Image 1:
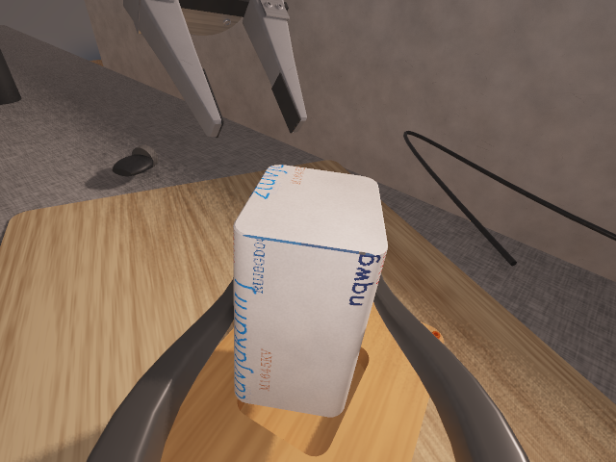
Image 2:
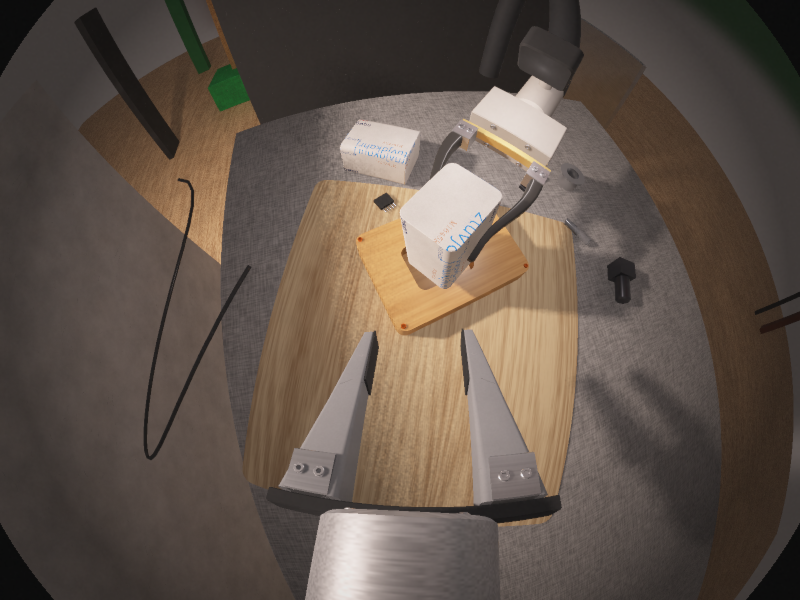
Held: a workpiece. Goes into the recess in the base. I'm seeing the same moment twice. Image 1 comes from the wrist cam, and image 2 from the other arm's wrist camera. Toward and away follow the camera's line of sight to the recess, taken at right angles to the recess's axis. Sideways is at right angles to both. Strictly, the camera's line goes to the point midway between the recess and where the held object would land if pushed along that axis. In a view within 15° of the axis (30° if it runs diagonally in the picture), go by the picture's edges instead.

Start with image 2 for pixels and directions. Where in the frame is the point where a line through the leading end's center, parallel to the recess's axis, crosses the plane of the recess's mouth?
(442, 261)

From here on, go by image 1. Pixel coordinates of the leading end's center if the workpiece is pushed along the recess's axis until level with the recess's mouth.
(296, 375)

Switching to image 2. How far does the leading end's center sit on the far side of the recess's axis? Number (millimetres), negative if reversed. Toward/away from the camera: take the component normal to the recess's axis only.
-2.1

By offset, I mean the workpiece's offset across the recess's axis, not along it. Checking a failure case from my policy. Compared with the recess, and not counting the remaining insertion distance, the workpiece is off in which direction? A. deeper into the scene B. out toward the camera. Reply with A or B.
B

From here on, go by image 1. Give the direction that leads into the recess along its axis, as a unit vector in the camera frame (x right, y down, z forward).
[-0.04, 0.79, 0.61]

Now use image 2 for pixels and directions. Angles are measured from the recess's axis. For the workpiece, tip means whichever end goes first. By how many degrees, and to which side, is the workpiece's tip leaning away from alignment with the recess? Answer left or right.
5 degrees, right

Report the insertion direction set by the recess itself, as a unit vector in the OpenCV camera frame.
[-0.02, 0.30, 0.96]

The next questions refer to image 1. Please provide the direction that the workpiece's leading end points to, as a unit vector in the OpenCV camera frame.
[-0.11, 0.85, 0.51]

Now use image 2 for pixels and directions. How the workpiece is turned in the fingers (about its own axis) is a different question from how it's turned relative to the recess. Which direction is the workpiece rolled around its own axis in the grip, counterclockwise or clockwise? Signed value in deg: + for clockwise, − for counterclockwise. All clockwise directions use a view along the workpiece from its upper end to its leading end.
6

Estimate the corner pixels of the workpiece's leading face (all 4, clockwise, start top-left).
(446, 216), (485, 244), (445, 291), (405, 260)

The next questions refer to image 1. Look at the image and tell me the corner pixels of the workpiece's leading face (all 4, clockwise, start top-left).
(263, 301), (345, 314), (343, 419), (231, 400)

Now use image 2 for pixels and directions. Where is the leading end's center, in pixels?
(446, 251)

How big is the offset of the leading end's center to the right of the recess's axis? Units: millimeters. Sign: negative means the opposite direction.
5.3

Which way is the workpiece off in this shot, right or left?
It's off to the right.

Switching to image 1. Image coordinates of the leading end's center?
(297, 351)

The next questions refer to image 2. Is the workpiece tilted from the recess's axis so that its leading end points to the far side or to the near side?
Far side

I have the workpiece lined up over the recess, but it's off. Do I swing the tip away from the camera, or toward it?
Toward the camera.

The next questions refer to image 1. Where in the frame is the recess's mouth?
(307, 377)

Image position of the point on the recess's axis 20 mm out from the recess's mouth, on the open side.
(308, 354)

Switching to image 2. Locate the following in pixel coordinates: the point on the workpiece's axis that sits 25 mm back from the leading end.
(447, 239)

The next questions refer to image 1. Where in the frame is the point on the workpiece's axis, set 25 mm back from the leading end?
(302, 312)

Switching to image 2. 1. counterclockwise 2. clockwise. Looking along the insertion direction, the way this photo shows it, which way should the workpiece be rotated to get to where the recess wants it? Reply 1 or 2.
2

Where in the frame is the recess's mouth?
(438, 258)

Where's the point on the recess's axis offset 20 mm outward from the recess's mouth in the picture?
(441, 248)
